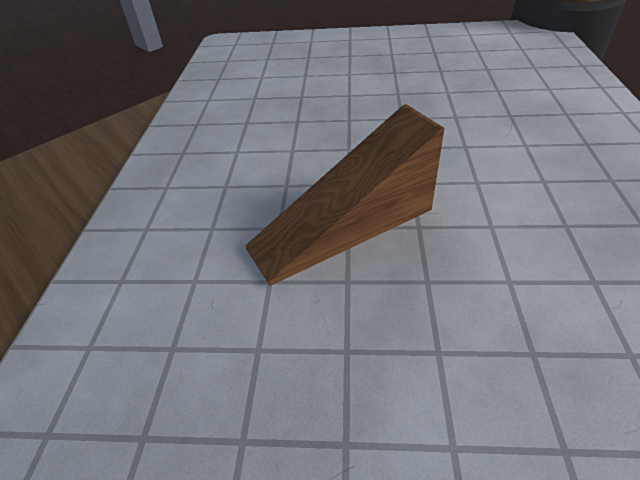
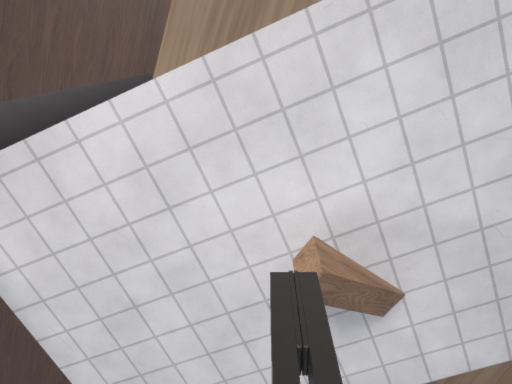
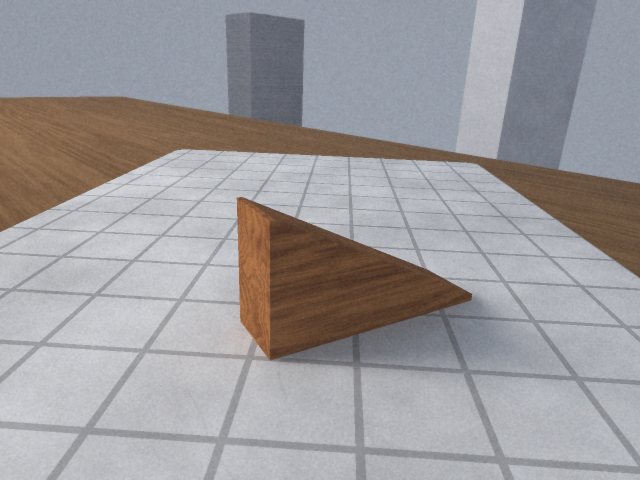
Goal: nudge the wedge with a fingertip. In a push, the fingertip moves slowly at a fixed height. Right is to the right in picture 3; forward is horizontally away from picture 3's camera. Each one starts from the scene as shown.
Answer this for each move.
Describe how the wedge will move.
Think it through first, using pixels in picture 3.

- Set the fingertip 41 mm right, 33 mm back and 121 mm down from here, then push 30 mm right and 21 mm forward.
Center of mass: (336, 279)
Path: (156, 339) to (267, 306)
The line of the push goes through the center of mass.
That leaves almost no lever to turn it.
Answer: It slides along with almost no turn.

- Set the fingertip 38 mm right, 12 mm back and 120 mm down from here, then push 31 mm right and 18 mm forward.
Center of mass: (336, 279)
Path: (166, 301) to (266, 281)
Looking along the push, its line passes 13 mm left of the center of mass.
Pushing on the left turns it clockwise.
Answer: It slides, and turns clockwise by about 10° (seen from above).

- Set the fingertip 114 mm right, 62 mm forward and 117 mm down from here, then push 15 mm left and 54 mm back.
Center of mass: (336, 279)
Path: (370, 227) to (345, 273)
Looking along the push, its line passes 3 mm left of the center of mass.
The fingertip meets that side 45° from head-on, so it slides along it, and the force ends up left of the center of mass.
That turns it clockwise.
Answer: It slides, and turns clockwise by about 25° (seen from above).

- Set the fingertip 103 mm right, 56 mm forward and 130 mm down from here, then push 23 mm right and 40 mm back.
Center of mass: (336, 279)
Path: (348, 255) to (412, 296)
Looking along the push, its line passes 32 mm left of the center of mass.
Pushing on the left turns it clockwise.
Answer: It slides, and turns clockwise by about 35° (seen from above).

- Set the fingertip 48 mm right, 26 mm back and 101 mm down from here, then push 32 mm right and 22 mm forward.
Center of mass: (336, 279)
Path: (182, 267) to (296, 243)
Looking along the push, its line passes 1 mm left of the center of mass.
That leaves almost no lever to turn it.
Answer: It slides along with almost no turn.

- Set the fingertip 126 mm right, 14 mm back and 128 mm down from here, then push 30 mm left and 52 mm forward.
Center of mass: (336, 279)
Path: (428, 334) to (335, 267)
Looking along the push, its line passes 17 mm right of the center of mass.
Pushing on the right turns it counterclockwise.
Answer: It slides, and turns counterclockwise by about 60° (seen from above).
